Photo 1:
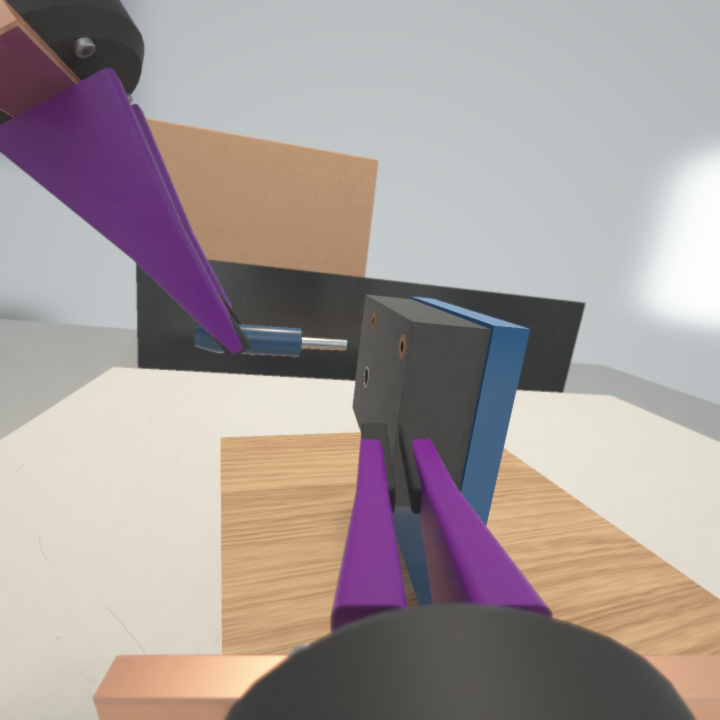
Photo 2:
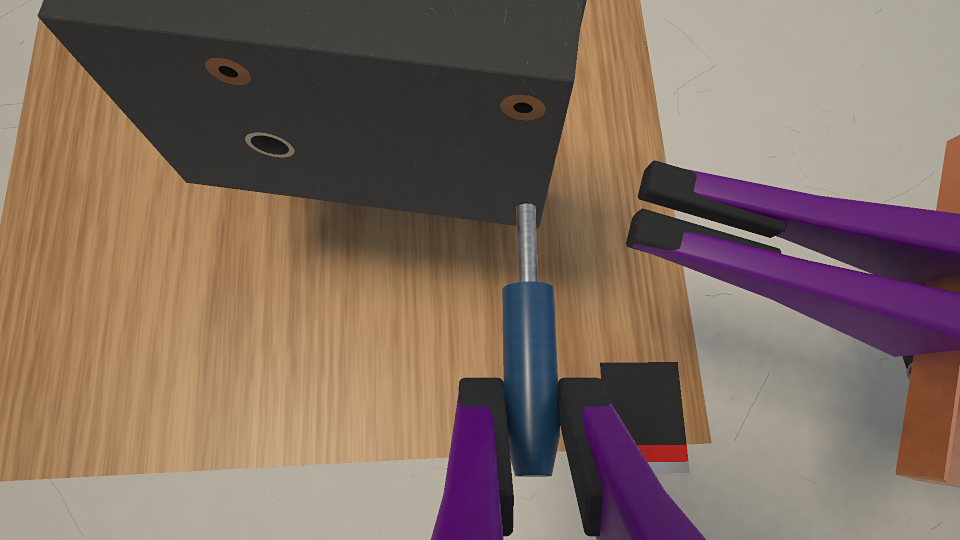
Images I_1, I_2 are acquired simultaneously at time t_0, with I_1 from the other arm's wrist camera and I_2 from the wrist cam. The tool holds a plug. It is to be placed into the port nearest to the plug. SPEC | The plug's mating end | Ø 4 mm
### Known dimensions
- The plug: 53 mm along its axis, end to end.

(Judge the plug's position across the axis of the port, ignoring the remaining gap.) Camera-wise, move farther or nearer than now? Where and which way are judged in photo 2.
Nearer
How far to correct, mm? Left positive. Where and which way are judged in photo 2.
3.2 mm
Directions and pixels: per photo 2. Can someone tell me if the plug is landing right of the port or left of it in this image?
It's landing right of it.
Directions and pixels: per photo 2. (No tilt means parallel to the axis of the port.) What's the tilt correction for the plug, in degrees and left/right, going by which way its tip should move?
8° right
